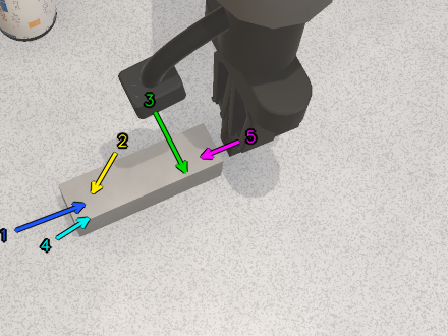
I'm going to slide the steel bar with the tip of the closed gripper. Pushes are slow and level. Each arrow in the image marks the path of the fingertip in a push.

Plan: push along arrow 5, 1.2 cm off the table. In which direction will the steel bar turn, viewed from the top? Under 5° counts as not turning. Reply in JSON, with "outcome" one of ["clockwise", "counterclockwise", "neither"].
{"outcome": "neither"}
